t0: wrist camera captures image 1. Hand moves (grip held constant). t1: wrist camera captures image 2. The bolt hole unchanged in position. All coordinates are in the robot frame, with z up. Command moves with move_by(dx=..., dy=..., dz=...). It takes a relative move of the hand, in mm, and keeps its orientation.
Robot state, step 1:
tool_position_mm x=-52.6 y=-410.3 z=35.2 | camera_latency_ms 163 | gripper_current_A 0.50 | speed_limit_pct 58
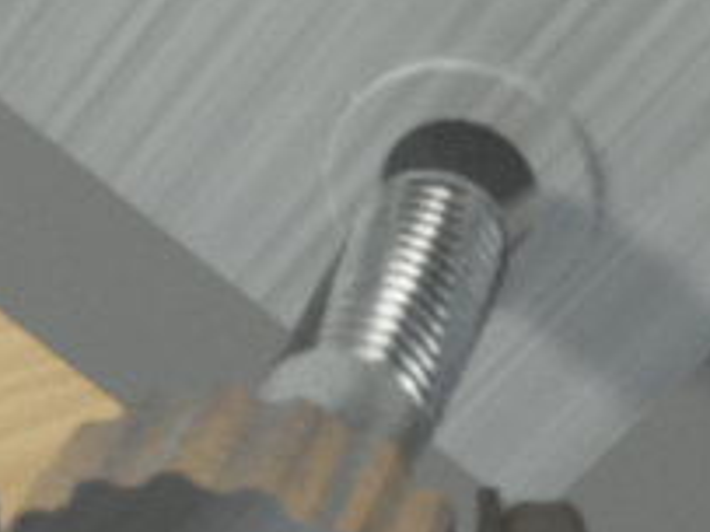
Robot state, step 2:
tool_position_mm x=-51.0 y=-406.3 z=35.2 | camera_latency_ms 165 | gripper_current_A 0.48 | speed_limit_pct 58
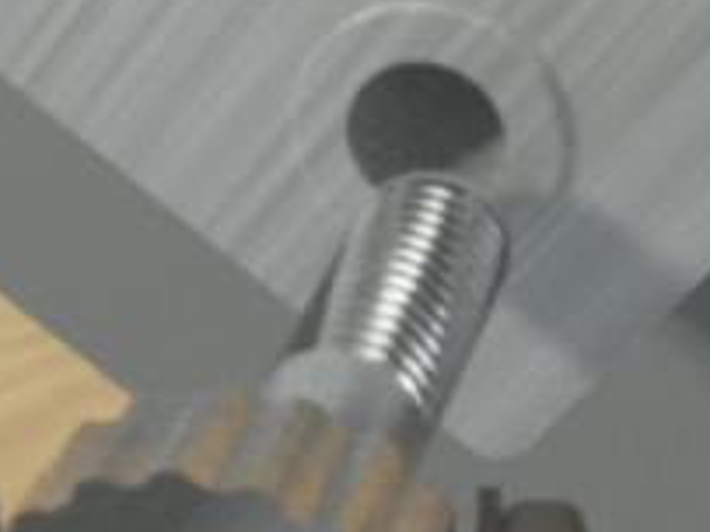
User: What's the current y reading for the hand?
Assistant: -406.3 mm

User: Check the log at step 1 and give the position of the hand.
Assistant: x=-52.6 y=-410.3 z=35.2
